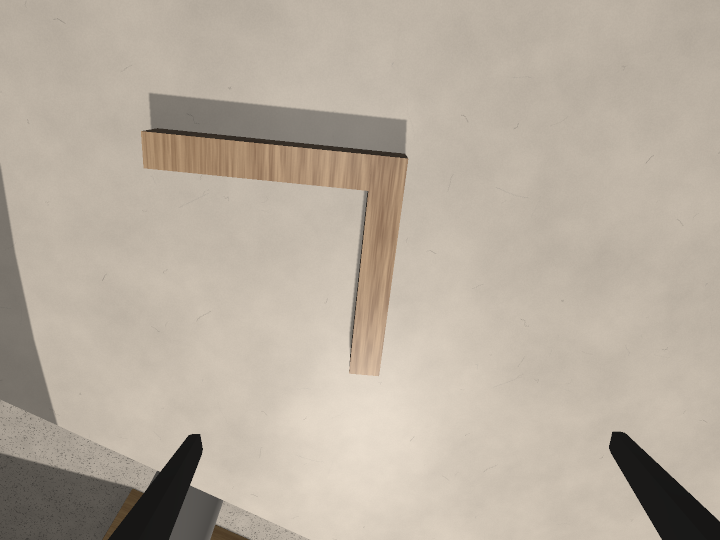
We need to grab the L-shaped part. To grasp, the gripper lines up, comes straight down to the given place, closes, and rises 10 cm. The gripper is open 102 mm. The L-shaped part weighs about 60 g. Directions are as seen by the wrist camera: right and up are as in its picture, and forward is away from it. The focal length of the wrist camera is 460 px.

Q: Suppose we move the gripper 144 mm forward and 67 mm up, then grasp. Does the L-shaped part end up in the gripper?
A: Yes
